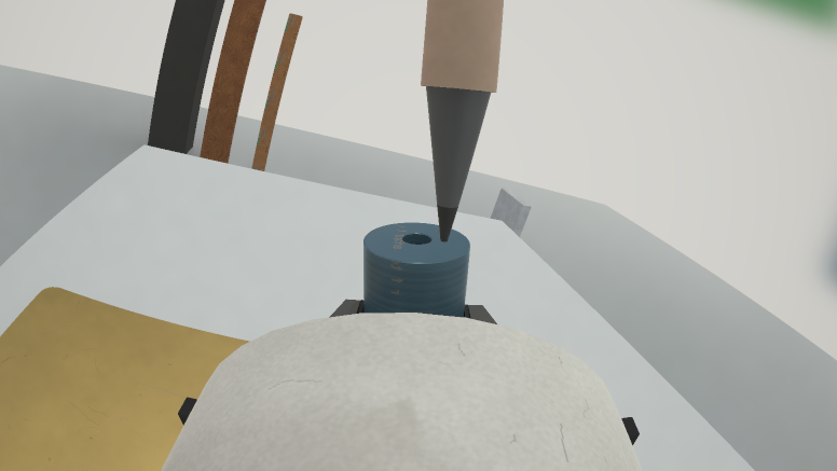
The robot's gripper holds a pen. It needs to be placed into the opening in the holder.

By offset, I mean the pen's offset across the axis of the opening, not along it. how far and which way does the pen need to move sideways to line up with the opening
3.9 mm left
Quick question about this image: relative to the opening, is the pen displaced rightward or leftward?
It's displaced rightward.
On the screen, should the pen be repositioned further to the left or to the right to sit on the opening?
It should be repositioned further to the left.
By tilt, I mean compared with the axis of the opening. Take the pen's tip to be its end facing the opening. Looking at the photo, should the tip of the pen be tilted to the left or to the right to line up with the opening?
To the right.
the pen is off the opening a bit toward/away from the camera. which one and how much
toward, 64.0 mm
